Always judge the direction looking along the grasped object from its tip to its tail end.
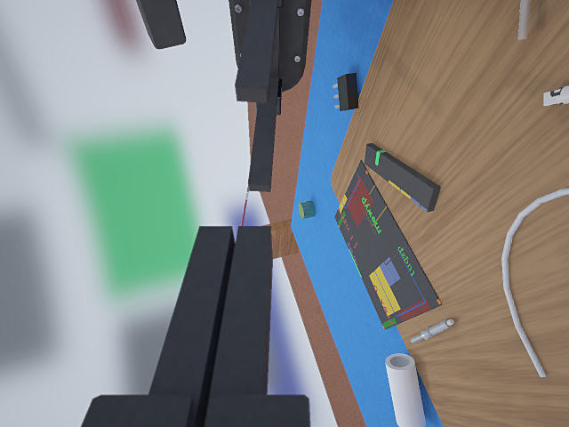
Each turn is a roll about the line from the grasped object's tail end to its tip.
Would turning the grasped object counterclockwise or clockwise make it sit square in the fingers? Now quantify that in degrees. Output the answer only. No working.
Clockwise, 14°
